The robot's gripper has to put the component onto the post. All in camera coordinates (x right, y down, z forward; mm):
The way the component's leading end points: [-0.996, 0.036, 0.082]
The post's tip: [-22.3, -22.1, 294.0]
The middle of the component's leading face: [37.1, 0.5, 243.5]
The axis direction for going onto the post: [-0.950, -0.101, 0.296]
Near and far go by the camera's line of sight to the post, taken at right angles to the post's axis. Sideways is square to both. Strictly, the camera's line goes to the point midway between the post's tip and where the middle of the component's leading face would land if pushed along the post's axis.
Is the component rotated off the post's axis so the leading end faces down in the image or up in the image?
down
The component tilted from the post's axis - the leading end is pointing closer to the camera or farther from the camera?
closer
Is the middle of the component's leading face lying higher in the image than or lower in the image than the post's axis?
lower
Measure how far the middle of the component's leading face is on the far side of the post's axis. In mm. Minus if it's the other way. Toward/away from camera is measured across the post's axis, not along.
-31
